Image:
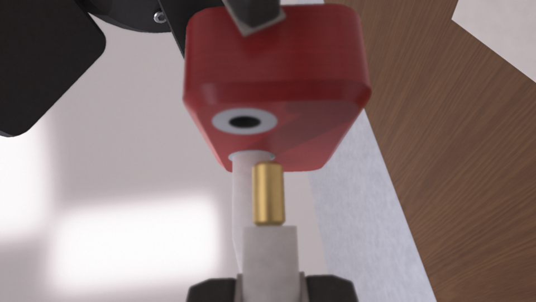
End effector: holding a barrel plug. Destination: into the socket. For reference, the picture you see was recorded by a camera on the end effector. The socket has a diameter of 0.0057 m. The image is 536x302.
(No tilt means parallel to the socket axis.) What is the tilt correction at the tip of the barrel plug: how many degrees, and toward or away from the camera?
2° away from the camera

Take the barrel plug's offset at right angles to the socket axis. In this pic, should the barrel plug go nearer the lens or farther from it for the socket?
Nearer

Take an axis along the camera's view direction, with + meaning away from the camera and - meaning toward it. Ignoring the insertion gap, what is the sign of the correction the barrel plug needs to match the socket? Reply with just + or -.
-

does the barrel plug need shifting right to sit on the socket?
no

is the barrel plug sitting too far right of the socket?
yes

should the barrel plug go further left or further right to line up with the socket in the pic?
further left
